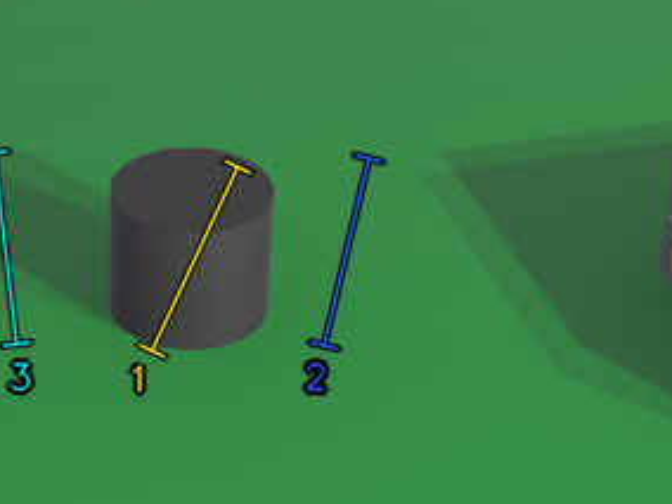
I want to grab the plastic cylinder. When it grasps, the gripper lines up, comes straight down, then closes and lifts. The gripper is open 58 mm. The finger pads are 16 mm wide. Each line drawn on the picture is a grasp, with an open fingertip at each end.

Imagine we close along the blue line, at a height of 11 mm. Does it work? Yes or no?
No
